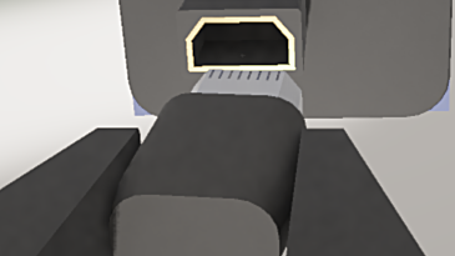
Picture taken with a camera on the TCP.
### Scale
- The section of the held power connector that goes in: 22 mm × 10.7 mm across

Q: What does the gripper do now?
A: Tilt the held power connector's back end 3.5° to the right, pivoting on its tip. Shift the held power connector 4.4 mm to the left. Then push it straight in.
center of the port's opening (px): x=240, y=44
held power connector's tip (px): x=248, y=93
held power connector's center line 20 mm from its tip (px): x=225, y=154
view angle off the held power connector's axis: 32.6°
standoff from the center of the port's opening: 18.7 mm
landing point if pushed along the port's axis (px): x=258, y=50
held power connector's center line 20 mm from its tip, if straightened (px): x=233, y=153
